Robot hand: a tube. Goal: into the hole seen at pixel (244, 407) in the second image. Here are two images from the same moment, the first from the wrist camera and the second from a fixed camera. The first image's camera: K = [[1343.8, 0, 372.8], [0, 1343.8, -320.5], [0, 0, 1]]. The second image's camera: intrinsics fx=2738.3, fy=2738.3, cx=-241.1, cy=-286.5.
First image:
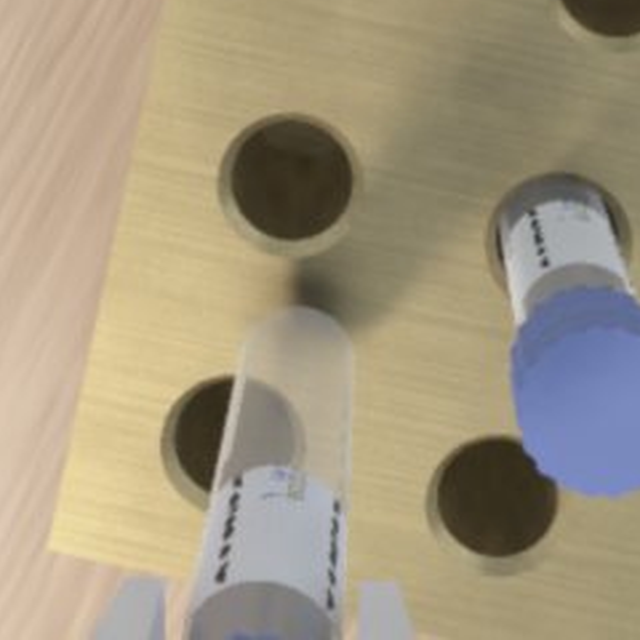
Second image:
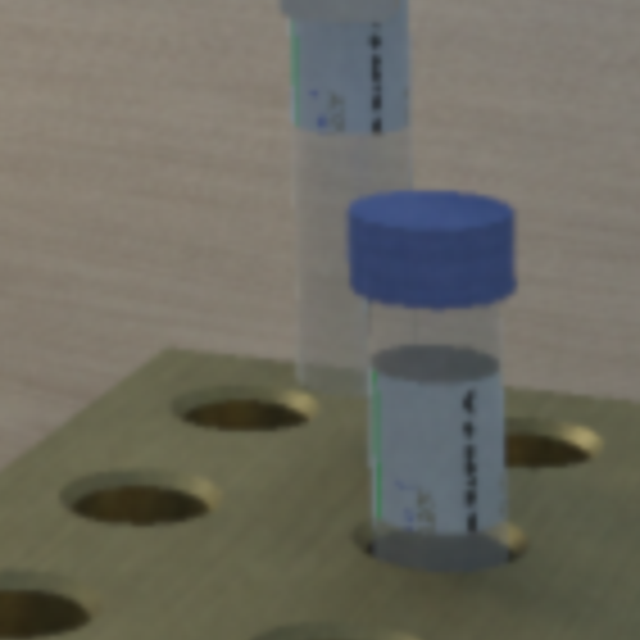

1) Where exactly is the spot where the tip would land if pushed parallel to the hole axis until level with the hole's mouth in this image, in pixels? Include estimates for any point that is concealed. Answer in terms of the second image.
[358, 436]
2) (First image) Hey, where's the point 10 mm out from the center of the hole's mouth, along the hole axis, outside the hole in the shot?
[225, 486]
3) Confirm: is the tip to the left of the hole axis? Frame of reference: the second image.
no
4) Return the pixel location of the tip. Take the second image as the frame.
[357, 386]
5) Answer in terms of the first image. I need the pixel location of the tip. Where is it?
[298, 359]
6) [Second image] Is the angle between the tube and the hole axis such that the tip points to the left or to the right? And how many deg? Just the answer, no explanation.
0°
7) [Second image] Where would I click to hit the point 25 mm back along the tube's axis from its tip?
[353, 225]
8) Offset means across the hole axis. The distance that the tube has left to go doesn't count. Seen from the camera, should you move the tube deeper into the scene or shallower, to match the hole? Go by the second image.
Deeper
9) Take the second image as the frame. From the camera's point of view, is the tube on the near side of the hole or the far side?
The near side.
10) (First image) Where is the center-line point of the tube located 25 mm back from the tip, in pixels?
[285, 457]
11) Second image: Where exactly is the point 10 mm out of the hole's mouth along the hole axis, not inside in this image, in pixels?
[242, 345]
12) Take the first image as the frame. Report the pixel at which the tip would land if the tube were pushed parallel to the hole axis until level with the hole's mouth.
[301, 332]
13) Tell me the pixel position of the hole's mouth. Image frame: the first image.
[233, 446]
